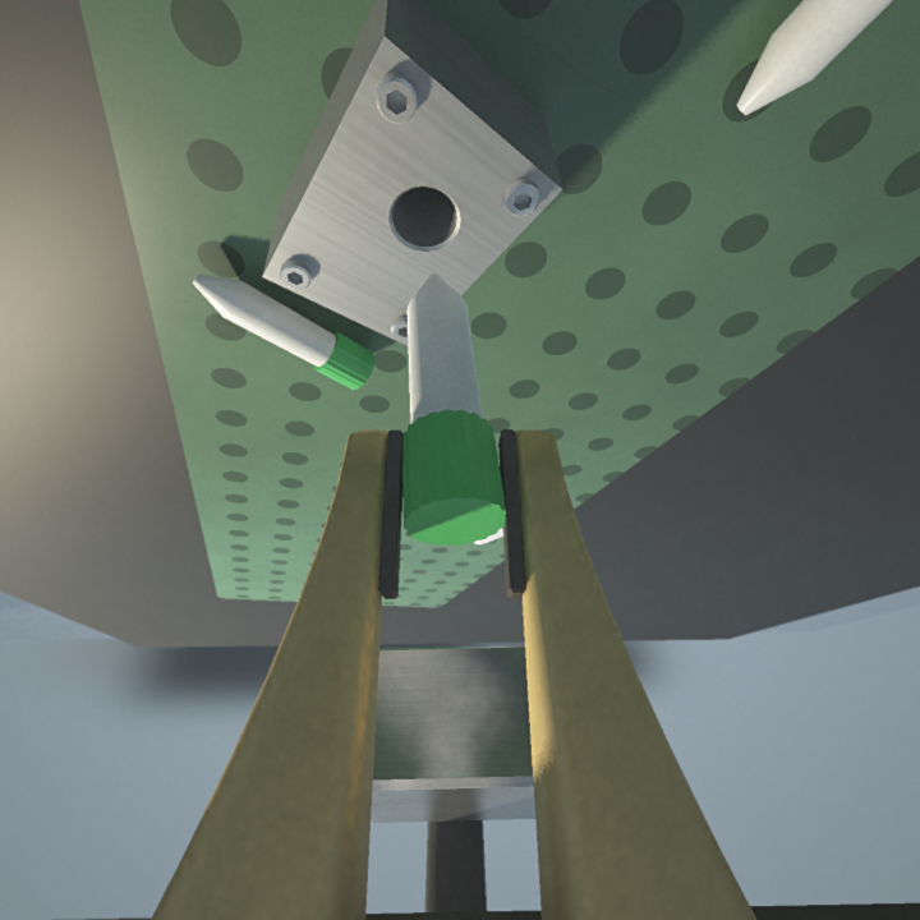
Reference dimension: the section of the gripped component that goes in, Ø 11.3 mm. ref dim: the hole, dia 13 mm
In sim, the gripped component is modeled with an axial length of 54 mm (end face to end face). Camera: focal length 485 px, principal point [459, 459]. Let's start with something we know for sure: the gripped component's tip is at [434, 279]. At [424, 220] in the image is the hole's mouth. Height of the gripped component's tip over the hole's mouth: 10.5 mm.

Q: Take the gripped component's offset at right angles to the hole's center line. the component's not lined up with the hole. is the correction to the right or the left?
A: to the left

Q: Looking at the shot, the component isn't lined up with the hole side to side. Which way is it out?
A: Right

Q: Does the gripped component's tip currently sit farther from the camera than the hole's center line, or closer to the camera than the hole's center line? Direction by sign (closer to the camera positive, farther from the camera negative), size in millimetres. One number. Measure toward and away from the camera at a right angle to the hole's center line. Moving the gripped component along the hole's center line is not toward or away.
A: -5.7

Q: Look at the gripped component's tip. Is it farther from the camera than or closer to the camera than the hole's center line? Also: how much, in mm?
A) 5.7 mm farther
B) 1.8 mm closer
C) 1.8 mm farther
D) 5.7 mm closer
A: A

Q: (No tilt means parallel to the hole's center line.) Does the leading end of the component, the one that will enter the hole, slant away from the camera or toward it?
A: away

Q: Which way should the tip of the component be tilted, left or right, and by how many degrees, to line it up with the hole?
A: Right, 2 degrees

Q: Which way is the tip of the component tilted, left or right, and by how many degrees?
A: Left, 2 degrees

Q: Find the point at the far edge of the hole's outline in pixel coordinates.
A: [425, 248]

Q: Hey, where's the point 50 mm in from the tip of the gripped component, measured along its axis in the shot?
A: [453, 495]

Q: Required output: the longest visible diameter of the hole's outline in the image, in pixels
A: 65 px

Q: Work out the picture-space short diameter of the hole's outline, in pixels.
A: 60 px

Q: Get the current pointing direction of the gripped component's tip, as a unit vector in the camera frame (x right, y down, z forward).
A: [-0.08, -0.82, 0.57]

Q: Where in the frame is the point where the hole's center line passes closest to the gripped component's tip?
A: [425, 255]

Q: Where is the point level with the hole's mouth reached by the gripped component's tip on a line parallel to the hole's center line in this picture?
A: [433, 245]
